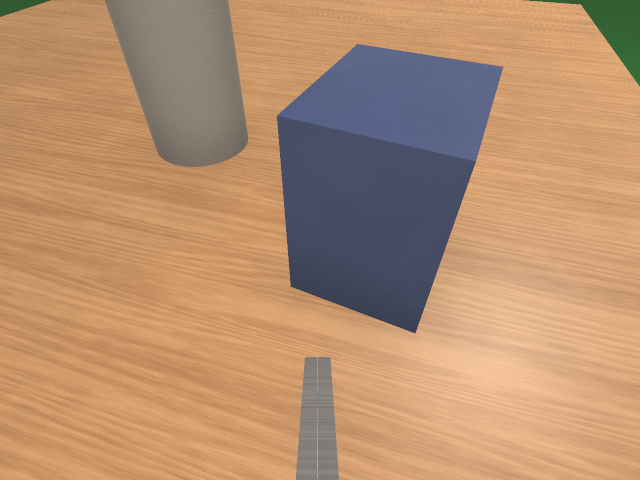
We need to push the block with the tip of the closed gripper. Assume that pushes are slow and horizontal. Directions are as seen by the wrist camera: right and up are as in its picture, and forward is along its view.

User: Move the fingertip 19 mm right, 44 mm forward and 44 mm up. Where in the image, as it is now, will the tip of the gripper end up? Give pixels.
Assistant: [354, 256]

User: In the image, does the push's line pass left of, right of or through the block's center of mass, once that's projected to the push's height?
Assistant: Left of it

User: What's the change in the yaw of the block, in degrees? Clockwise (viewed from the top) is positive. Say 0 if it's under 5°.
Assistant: 6

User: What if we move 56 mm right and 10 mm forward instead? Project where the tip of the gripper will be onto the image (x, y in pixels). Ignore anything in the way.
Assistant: [448, 362]
